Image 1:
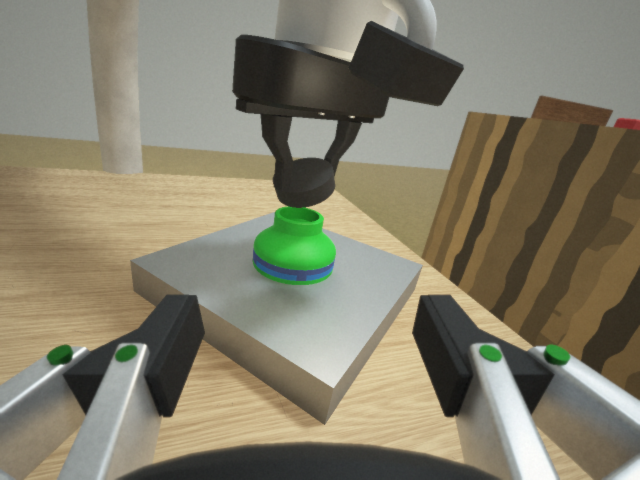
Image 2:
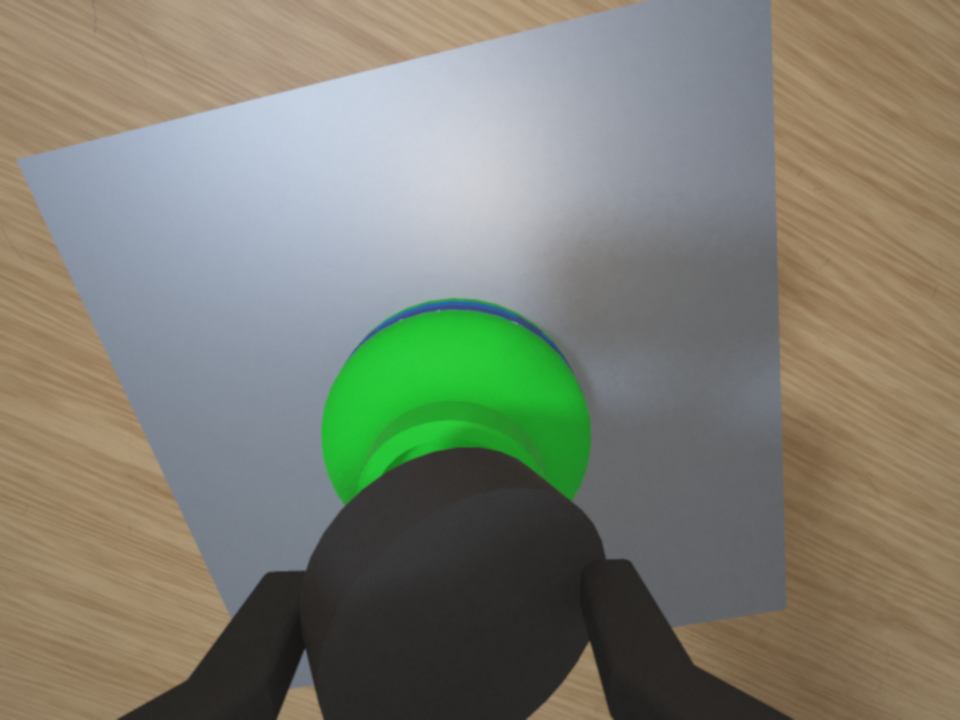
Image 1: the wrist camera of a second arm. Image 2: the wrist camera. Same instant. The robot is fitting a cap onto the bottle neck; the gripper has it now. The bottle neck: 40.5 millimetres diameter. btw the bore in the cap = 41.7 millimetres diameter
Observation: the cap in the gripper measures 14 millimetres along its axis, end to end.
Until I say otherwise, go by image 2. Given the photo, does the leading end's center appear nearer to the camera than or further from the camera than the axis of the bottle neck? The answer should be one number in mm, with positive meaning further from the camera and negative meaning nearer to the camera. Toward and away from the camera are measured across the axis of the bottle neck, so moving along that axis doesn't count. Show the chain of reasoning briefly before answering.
Image 2: leading end at (441, 574), bottle neck at (452, 510)
Image 1: leading end at (305, 189), bottle neck at (299, 214)
Let g be the gap along the axis, d the offset away from image 2's camera, and s the offset to the right in image 2
s ≈ -1.1 mm
In image 2 it looks 10.4 mm out along the axis: 0.57 g + 0.82 d + 0.01 s = 10.4
In image 1 it looks 20.1 mm out along the axis: 0.94 g + 0.26 d - 0.22 s = 20.1
Solving: g = 21.8 mm, d = -2.5 mm
Answer: -2.5
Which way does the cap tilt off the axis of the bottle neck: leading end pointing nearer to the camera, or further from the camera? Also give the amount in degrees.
further, 4°
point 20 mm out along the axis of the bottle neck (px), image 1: (302, 190)
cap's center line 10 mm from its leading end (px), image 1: (303, 178)
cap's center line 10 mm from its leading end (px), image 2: (467, 614)
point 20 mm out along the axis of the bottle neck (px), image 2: (447, 578)
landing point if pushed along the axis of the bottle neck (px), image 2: (447, 500)
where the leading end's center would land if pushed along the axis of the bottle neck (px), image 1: (302, 215)
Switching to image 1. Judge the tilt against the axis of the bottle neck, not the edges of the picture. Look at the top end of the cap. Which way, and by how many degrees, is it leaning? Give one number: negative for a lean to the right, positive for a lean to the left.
+17°
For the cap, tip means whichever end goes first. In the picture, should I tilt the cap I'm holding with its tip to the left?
Yes
